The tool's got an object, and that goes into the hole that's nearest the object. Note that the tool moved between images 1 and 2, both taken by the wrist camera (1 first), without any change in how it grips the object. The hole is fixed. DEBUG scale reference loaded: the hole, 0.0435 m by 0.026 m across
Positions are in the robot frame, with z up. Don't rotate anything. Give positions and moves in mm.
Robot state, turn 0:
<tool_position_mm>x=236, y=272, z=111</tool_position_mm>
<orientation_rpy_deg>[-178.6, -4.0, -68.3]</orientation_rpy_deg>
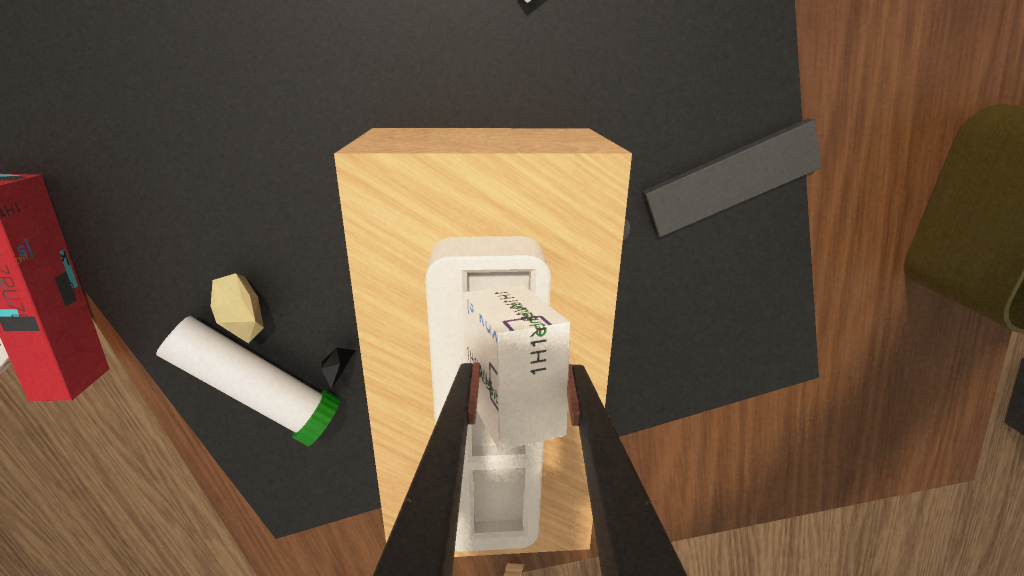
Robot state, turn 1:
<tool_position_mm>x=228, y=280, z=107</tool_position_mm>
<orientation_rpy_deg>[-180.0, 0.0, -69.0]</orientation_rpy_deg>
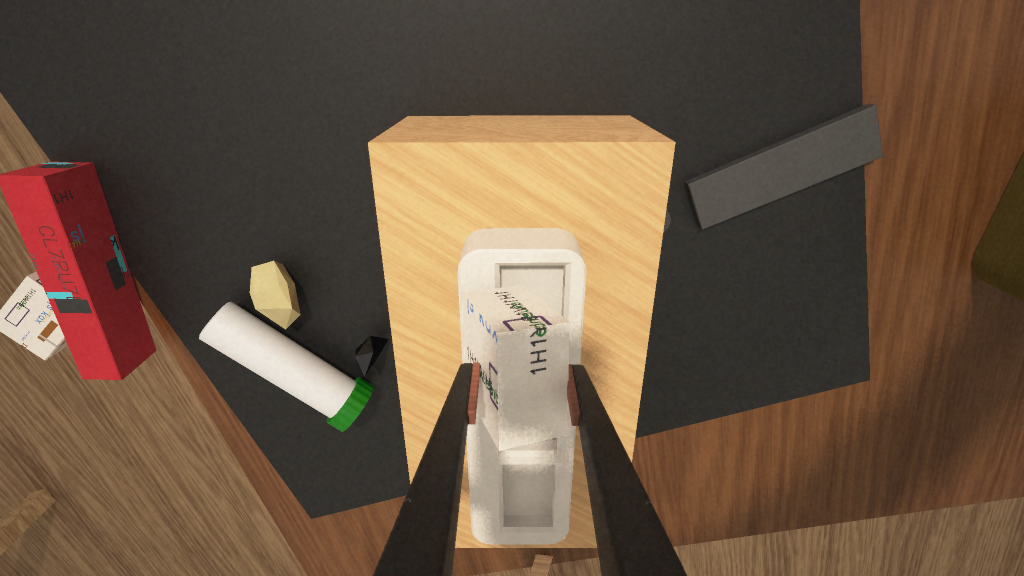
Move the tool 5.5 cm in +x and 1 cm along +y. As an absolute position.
x=283, y=290, z=107
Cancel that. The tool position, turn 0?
x=236, y=272, z=111
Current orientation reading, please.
[-180.0, 0.0, -69.0]
